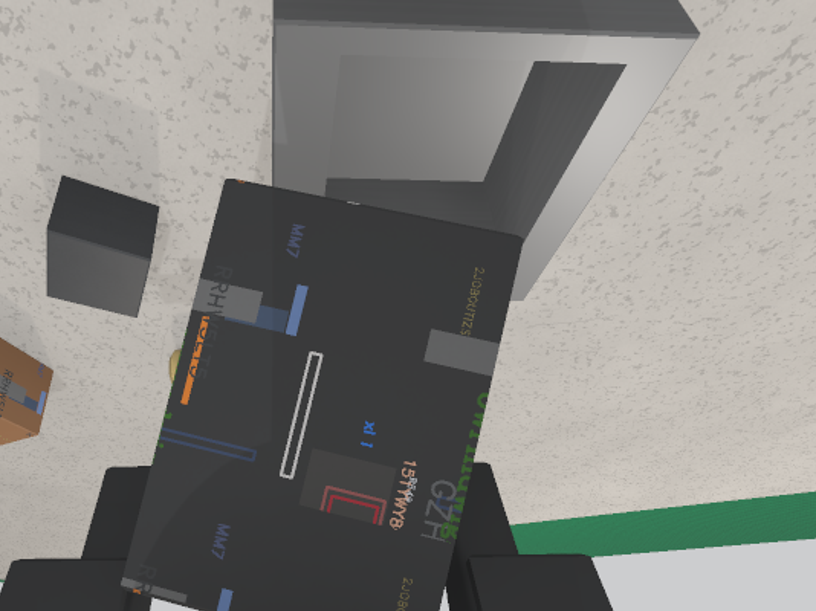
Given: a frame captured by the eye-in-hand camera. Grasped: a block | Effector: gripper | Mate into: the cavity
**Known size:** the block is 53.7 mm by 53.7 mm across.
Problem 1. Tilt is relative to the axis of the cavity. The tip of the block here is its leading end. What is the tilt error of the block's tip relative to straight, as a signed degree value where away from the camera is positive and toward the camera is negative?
-18°
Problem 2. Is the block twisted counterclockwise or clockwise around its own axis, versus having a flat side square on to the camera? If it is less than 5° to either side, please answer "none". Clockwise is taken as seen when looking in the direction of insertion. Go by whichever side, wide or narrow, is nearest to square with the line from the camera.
none
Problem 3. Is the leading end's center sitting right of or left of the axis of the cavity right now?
left
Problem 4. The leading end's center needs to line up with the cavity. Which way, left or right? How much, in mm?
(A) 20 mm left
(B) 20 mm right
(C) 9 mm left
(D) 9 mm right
B
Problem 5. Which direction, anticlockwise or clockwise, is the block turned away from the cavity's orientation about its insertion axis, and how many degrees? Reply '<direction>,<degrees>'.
anticlockwise,3
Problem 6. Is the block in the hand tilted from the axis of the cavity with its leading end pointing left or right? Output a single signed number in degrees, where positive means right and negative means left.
+20
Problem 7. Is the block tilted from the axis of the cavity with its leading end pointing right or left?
right
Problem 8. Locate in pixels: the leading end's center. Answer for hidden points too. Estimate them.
[360, 263]
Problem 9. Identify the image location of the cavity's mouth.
[441, 186]
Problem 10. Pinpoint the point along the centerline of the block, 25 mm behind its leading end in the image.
[335, 368]
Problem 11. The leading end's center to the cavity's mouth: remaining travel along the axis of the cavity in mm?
21 mm
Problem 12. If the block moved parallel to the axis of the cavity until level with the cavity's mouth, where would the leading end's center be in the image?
[354, 201]
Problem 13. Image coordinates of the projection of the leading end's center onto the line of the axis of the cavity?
[453, 250]
